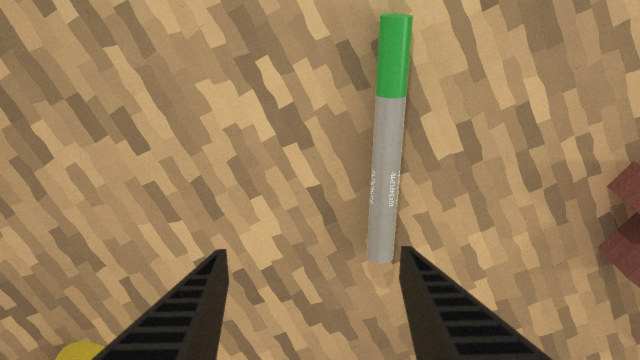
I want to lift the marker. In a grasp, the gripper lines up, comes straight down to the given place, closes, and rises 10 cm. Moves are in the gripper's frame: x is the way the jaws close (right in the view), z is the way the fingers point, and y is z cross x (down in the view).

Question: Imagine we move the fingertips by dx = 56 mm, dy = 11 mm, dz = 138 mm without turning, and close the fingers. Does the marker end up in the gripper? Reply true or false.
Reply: false

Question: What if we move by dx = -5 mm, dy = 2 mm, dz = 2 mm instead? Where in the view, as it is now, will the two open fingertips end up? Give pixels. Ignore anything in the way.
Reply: (213, 267) and (382, 264)

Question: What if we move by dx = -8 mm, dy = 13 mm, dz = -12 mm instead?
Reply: (196, 331) and (375, 327)

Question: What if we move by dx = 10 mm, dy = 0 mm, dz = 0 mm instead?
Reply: (263, 265) and (435, 262)

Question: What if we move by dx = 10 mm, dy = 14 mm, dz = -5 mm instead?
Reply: (263, 315) and (432, 312)

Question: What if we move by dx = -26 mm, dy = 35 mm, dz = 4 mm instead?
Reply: (155, 355) and (310, 351)

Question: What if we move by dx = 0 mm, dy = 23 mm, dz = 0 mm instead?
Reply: (233, 330) and (395, 327)

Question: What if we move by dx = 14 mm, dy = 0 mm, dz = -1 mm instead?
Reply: (277, 266) and (449, 263)
